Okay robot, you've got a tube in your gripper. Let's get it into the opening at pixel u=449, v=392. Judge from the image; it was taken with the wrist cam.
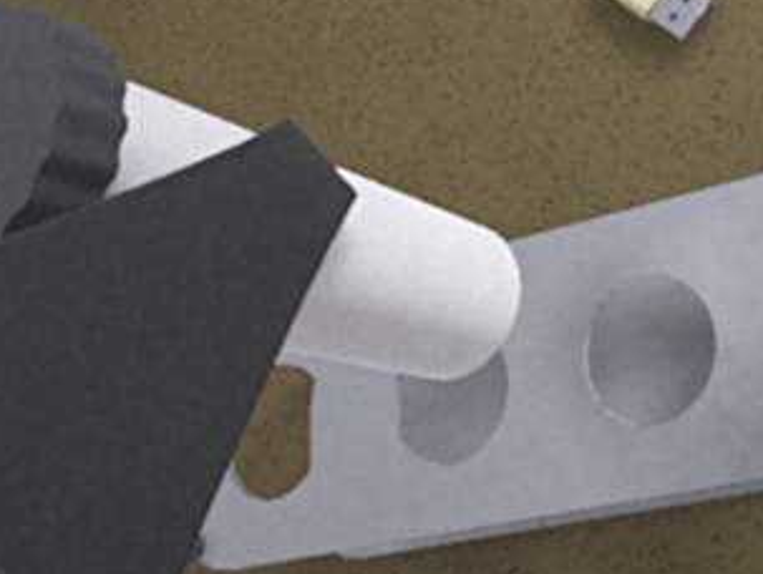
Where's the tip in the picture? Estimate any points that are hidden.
[457, 301]
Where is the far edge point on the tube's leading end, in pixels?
[404, 293]
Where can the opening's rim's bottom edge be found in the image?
[432, 465]
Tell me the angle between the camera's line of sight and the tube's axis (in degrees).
38°
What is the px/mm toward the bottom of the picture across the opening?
5.3
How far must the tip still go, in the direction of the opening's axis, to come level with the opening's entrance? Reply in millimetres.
29 mm
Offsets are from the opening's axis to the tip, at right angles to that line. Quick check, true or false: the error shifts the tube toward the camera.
True
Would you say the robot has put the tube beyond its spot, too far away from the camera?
No
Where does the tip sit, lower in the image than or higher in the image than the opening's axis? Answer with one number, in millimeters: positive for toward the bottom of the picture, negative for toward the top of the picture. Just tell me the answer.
-16
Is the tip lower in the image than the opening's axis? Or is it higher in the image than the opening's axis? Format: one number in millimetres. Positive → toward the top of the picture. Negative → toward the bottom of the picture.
+16
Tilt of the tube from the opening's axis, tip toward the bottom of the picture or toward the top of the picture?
Down
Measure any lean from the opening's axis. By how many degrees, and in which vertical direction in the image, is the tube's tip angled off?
2° down
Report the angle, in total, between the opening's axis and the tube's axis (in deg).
2°
